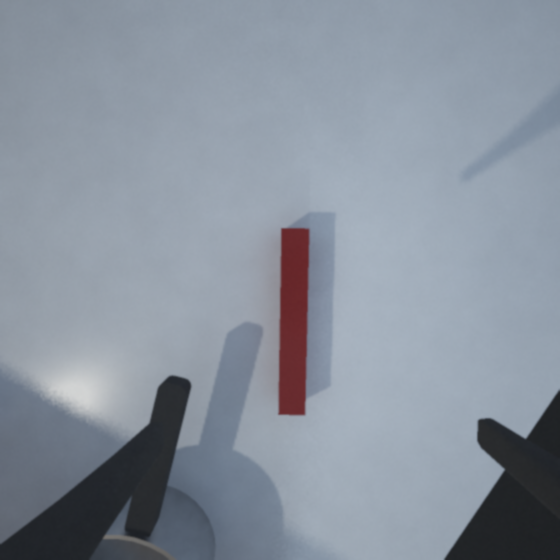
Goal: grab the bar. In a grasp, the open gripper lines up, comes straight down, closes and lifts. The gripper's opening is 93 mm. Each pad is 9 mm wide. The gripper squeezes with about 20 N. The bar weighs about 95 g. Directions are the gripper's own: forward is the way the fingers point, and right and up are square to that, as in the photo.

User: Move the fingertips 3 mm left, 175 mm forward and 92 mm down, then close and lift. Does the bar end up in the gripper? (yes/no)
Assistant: no
